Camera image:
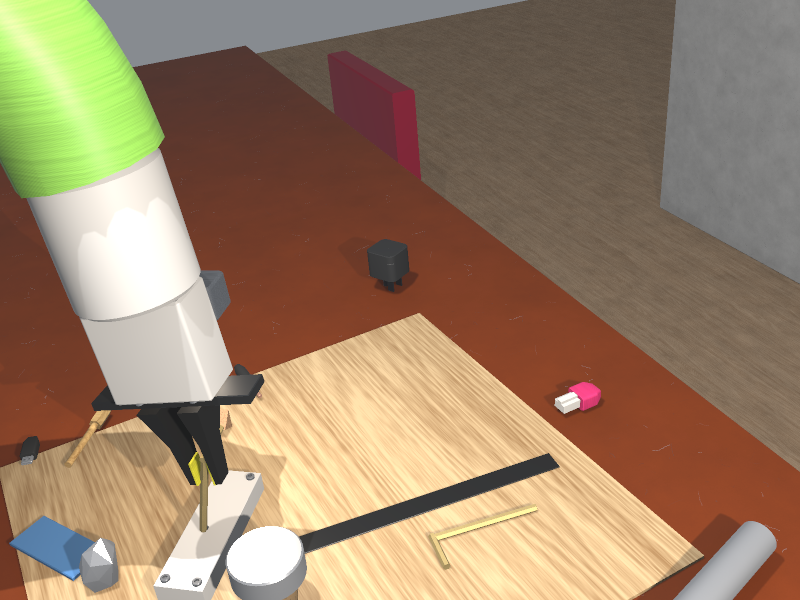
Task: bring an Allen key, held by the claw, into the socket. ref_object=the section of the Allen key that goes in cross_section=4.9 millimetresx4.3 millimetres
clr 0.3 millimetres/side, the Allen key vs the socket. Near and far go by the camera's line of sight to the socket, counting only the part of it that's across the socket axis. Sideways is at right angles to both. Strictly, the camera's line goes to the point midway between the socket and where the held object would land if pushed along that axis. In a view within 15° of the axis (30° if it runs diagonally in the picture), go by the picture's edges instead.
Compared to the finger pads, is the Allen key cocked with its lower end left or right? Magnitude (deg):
Left, 22°
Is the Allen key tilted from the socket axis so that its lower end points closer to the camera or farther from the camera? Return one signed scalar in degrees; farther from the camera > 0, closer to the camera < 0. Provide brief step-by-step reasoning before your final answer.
Lower end at [203, 529]
50 mm back along its center line: [204, 480]
If it were straight, that would be at [186, 470]
The difference has a component of 11.7 px closer to the camera
At about 1.06 px/mm, that's 11.7 / 1.06 = 11.0 mm
Its top leans asin(11.0 / 50) = 13° that way, so its lower end points farther from the camera
Answer: 13
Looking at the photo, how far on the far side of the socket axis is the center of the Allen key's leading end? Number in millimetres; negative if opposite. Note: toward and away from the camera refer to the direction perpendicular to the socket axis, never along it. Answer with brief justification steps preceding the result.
Lower end at [203, 529], socket at [204, 527]
Gap along the axis ≈ 0.7 mm
Pushed straight in, it lands at [203, 530]
Its miss has a component of 2.2 px closer to the camera
Scale that way ≈ 1.08 px/mm
Offset = 2.2 / 1.08 = 2.0 mm
Answer: -2.0
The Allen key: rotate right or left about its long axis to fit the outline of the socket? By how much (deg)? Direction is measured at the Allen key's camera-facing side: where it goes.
Hard to tell from this view: somewhere between 36° left and 8° right. I'd look again from closer, or from another side.
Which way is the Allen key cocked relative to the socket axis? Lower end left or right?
Left
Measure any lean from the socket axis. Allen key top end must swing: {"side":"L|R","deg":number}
{"side":"L","deg":9}
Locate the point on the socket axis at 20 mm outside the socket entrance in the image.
[198, 505]
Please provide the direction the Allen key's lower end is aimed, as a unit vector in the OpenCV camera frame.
[-0.15, 0.76, 0.63]
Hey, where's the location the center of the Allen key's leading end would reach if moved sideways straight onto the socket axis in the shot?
[204, 527]
